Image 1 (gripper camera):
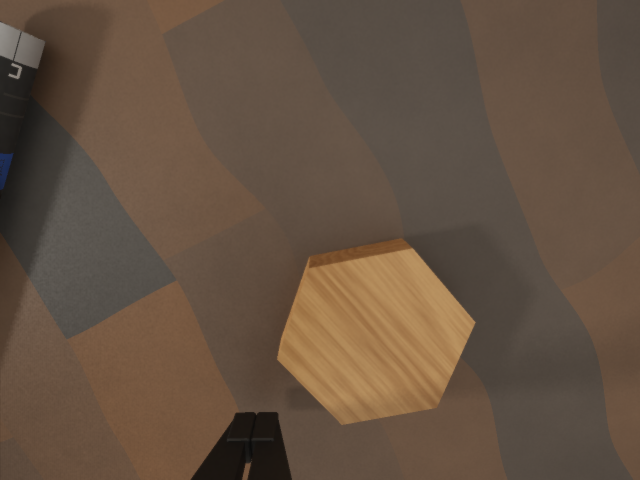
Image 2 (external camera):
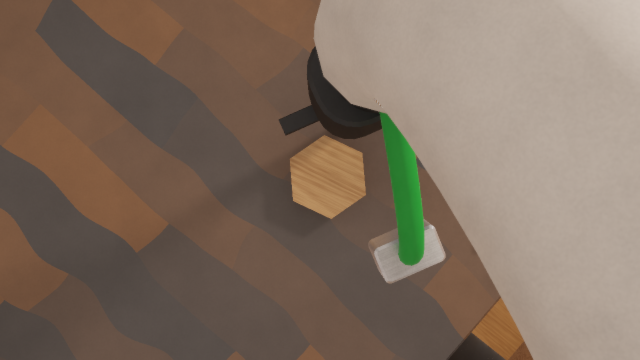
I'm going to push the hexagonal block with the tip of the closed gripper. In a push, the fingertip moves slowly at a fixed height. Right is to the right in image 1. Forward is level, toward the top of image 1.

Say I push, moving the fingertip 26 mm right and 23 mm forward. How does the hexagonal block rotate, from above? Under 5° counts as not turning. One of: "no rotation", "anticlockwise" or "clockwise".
no rotation
